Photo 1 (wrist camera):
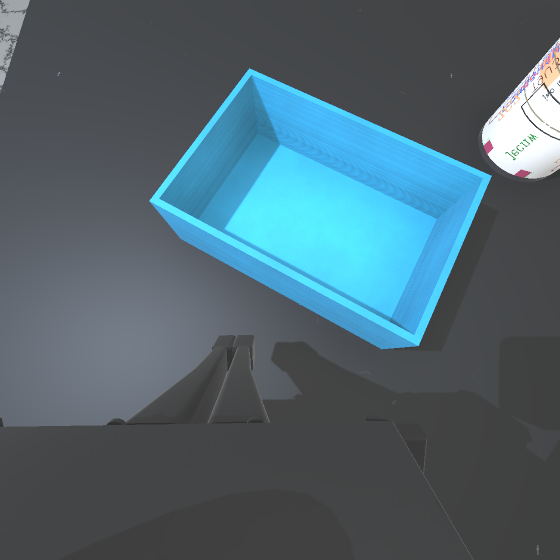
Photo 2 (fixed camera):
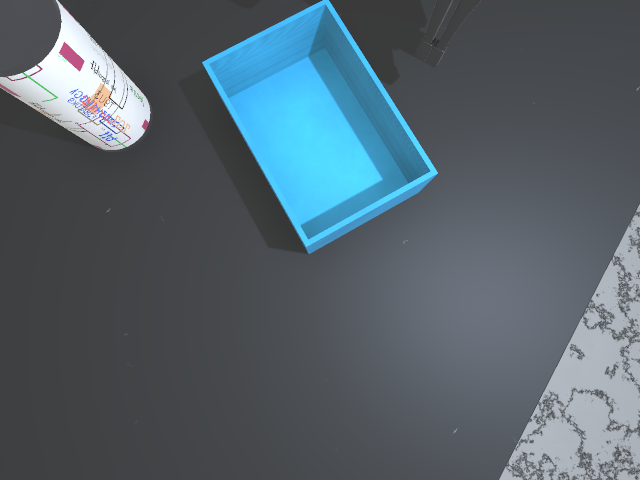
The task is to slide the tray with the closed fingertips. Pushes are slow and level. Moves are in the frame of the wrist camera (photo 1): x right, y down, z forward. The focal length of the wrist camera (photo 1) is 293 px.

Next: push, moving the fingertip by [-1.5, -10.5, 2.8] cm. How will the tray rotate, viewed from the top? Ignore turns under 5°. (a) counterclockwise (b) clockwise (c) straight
b

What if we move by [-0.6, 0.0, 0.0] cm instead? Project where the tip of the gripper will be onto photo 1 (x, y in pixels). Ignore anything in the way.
[226, 346]
